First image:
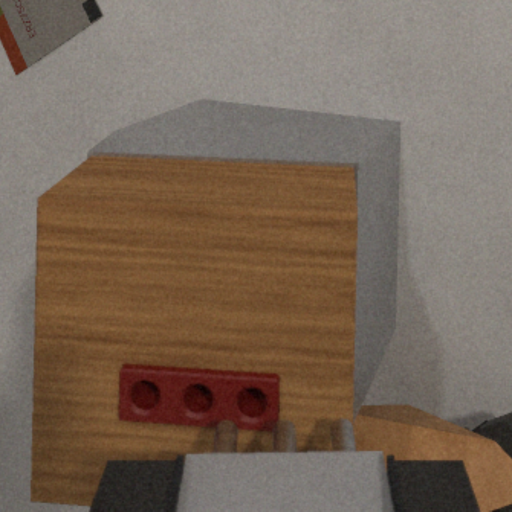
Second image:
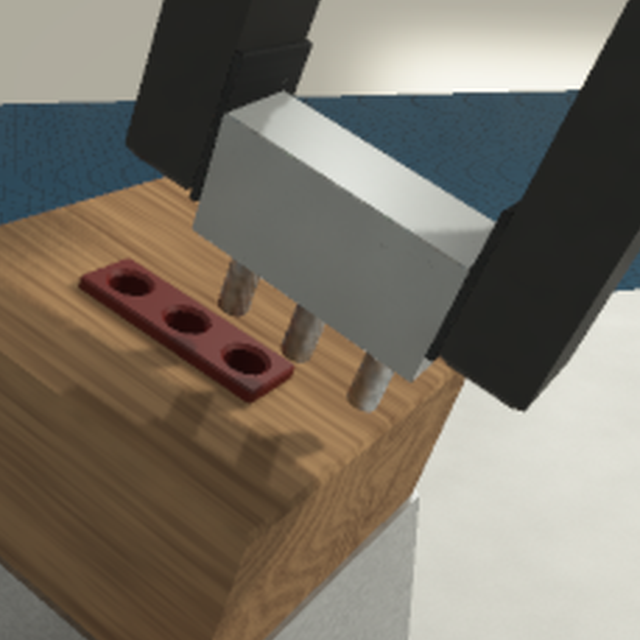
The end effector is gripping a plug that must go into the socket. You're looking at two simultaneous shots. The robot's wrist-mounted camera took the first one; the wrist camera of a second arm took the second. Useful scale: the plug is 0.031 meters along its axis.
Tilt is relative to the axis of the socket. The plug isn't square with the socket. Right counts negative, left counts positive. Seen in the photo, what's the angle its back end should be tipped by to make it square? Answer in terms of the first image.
5.9°
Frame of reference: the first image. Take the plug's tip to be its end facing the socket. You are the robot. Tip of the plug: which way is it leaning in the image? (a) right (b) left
b
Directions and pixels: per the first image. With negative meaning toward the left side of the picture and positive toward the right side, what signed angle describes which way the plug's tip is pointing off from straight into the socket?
-5.9°
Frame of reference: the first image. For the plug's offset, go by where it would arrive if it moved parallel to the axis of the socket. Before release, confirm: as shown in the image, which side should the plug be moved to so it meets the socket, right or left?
Left
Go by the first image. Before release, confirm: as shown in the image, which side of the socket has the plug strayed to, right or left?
Right
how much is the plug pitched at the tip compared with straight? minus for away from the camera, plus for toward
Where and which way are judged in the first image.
+4.8°
